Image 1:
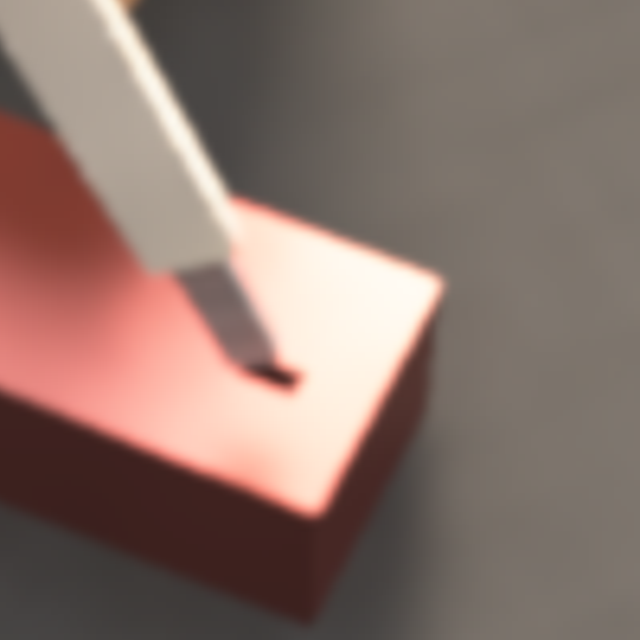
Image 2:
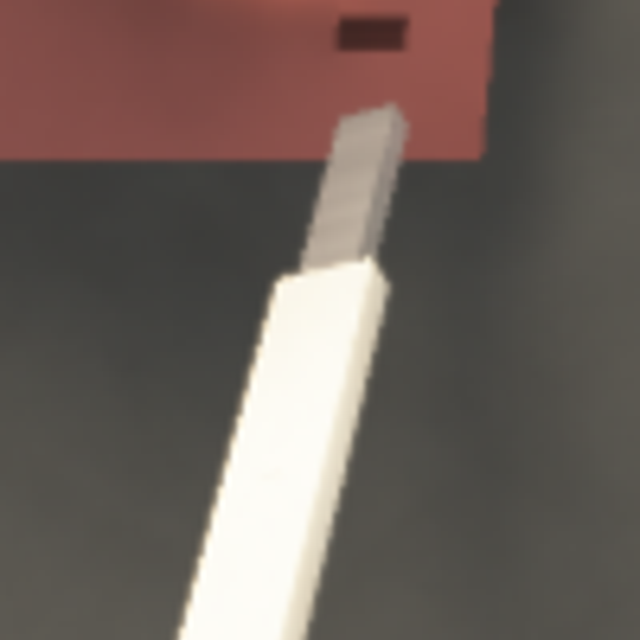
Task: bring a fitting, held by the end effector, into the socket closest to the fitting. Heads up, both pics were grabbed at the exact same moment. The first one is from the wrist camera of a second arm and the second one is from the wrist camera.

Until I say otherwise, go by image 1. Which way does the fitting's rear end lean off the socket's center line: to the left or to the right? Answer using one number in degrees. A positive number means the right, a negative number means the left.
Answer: -17
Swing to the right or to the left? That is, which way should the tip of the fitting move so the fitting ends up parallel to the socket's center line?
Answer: Left
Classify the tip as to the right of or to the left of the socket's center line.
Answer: Left
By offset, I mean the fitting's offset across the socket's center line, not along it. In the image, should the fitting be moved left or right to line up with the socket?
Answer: Right
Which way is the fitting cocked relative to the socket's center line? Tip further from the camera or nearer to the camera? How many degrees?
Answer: Further, 8°
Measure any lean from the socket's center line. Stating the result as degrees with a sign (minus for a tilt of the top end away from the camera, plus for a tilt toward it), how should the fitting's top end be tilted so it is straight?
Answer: -8°
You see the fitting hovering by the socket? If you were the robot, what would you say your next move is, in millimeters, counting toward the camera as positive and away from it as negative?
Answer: -2.6 mm
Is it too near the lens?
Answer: Yes
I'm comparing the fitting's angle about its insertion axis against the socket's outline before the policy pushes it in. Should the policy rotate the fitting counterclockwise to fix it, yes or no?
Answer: No.
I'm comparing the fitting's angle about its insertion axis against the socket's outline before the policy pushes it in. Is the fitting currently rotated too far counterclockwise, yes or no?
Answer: Yes.
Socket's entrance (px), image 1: (272, 374)
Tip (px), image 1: (255, 353)
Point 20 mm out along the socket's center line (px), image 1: (275, 184)
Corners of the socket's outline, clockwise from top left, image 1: (250, 350), (307, 373), (293, 398), (236, 375)
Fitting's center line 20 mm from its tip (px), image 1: (163, 198)
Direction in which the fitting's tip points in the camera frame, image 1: [0.26, 0.25, 0.93]
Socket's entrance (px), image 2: (372, 33)
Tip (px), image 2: (374, 121)
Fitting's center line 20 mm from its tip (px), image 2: (312, 363)
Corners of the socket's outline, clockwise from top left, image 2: (337, 16), (408, 16), (406, 50), (336, 50)
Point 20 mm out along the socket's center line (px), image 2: (390, 205)
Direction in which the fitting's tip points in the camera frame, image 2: [0.22, -0.82, 0.54]
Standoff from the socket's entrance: 5.7 mm
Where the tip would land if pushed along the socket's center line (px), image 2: (369, 74)
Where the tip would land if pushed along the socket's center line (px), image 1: (254, 404)
